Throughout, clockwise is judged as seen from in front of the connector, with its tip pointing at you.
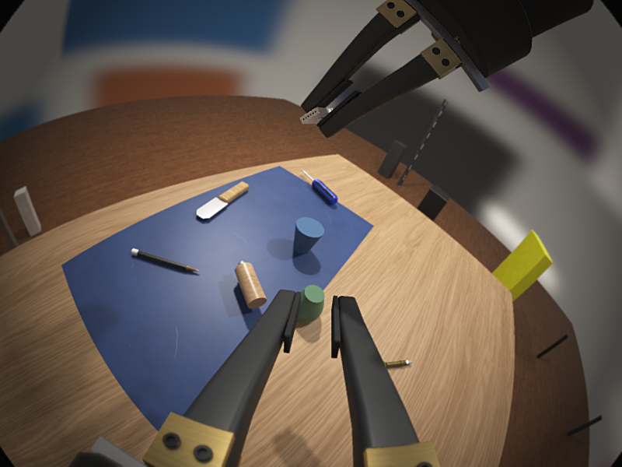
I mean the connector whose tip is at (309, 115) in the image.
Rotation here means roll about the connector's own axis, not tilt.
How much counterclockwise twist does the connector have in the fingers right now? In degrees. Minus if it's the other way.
-10
